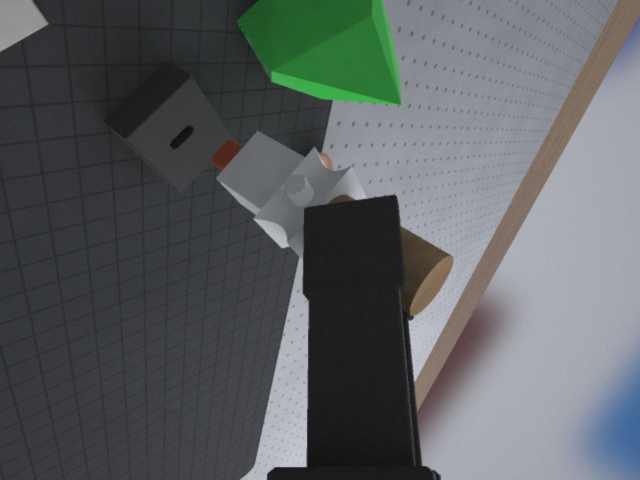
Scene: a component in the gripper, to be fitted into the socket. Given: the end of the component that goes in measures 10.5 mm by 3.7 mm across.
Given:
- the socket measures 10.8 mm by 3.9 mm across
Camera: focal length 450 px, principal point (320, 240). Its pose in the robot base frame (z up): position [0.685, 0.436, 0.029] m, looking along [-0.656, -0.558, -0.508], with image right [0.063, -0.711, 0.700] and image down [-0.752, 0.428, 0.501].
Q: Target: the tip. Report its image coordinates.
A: (222, 151)
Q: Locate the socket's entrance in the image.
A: (182, 137)
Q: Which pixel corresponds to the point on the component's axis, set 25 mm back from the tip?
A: (270, 182)
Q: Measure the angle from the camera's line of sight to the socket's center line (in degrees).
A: 39
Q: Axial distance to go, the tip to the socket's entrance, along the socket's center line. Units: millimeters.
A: 18.2 mm
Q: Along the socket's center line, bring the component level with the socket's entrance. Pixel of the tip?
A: (192, 131)
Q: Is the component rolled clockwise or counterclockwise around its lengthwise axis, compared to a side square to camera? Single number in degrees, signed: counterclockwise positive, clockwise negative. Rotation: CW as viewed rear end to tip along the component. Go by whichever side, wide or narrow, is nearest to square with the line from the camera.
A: -13
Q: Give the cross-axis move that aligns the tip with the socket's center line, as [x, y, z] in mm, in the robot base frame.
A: [-1.0, 4.2, 0.0]
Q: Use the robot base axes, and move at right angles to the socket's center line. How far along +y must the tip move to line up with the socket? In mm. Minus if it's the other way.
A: 4.2
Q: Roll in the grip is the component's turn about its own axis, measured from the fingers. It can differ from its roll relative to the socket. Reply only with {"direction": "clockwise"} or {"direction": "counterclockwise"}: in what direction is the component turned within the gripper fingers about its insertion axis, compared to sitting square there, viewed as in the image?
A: {"direction": "counterclockwise"}
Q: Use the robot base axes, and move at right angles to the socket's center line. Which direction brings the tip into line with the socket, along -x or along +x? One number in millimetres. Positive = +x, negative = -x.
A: -1.0
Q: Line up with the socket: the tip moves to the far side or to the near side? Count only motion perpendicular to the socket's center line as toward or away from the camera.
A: near side
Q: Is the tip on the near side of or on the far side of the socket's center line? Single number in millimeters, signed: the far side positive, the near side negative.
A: 2.1
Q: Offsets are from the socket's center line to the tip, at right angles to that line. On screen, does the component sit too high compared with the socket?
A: Yes
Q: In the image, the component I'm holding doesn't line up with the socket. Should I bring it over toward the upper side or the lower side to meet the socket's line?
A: lower
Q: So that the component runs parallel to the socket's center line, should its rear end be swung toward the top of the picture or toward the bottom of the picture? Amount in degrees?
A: 1 degree down
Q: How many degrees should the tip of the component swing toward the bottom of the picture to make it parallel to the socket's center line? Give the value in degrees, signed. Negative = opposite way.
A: -1
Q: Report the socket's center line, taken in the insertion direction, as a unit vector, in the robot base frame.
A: [0.00, 0.00, -1.00]
